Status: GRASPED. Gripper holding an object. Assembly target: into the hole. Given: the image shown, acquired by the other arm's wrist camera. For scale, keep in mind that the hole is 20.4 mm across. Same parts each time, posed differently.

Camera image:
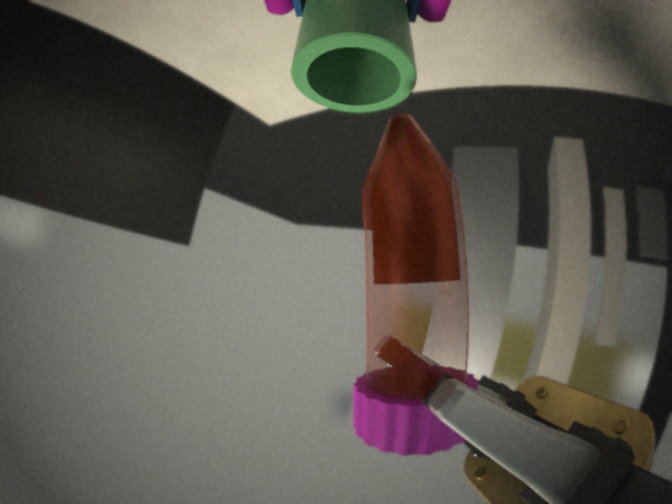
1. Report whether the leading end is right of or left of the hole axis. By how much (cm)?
Right, 1.0 cm

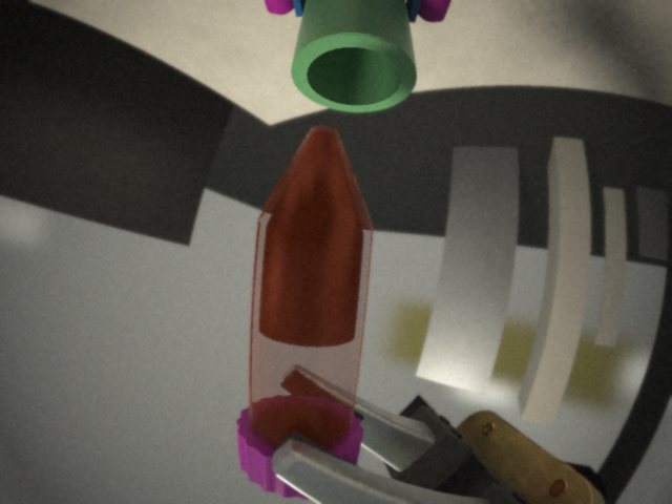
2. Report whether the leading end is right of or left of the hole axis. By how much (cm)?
Left, 0.5 cm

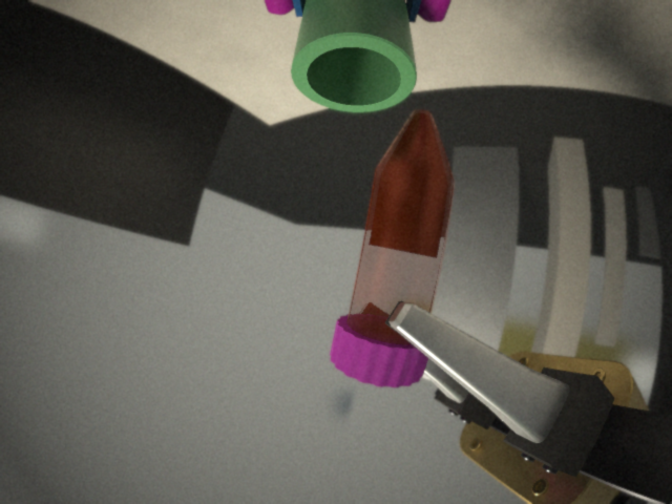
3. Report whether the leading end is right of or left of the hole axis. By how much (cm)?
Right, 1.5 cm
